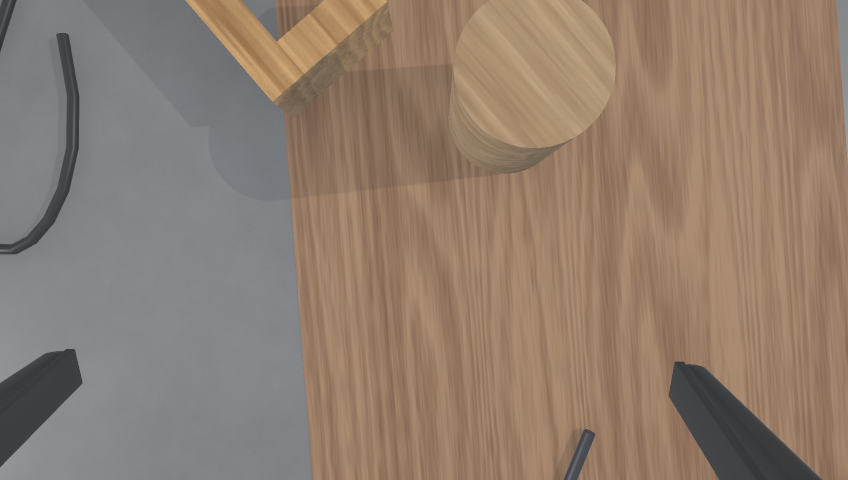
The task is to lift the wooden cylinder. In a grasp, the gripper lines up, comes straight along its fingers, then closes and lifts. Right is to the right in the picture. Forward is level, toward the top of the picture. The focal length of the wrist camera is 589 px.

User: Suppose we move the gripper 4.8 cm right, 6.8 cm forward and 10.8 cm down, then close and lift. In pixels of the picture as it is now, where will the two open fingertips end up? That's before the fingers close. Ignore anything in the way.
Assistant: (406, 96) and (686, 99)

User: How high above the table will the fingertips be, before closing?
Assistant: 6.3 cm

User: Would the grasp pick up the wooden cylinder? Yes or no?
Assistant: Yes

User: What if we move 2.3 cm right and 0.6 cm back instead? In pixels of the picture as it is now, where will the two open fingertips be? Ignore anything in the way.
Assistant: (218, 402) and (814, 415)
